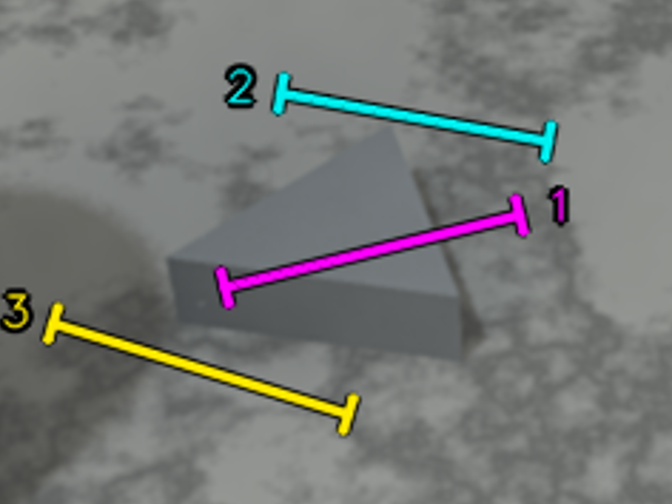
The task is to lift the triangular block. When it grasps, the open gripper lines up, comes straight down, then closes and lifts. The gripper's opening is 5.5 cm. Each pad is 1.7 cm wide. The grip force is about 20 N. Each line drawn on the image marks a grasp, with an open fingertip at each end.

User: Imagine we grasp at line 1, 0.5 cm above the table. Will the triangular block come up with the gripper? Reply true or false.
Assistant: false
